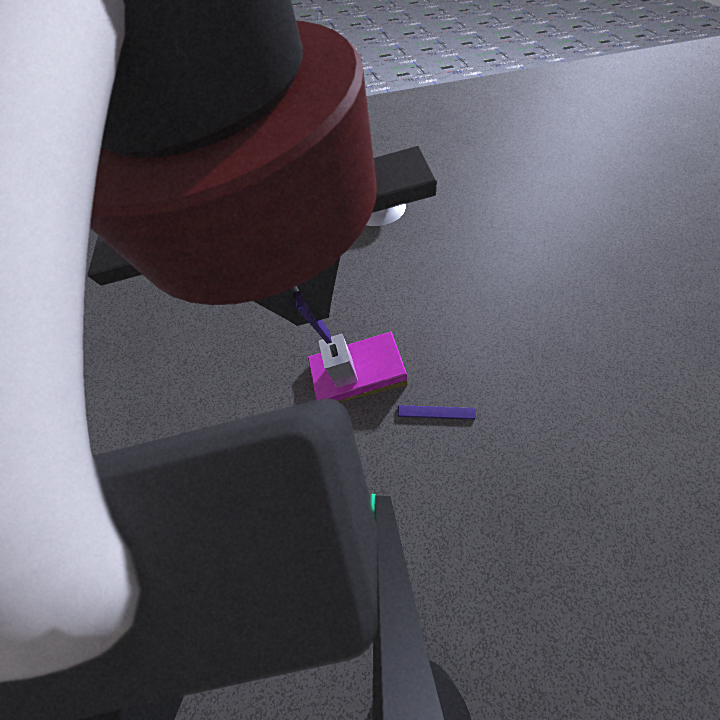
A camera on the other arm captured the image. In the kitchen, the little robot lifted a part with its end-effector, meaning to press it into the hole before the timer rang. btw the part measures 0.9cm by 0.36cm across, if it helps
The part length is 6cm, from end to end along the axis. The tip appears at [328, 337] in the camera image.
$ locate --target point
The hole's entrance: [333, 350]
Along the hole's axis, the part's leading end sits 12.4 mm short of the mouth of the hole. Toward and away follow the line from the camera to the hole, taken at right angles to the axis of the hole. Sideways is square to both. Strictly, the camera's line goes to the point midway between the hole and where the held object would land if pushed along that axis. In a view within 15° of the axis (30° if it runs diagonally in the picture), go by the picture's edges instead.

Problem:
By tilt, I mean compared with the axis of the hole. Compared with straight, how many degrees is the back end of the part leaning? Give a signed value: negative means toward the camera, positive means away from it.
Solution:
-14°
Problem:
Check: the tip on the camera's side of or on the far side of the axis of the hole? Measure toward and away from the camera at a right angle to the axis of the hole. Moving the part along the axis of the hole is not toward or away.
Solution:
far side
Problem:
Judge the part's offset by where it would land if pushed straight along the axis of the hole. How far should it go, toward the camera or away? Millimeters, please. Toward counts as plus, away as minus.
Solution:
+3.2 mm
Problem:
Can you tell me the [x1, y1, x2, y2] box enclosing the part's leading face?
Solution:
[325, 331, 331, 343]
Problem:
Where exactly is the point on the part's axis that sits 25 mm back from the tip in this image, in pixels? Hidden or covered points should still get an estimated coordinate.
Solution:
[318, 324]
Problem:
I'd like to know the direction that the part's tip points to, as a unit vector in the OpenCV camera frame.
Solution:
[0.11, 0.19, 0.98]
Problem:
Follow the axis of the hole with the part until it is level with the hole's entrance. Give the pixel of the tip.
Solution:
[332, 346]
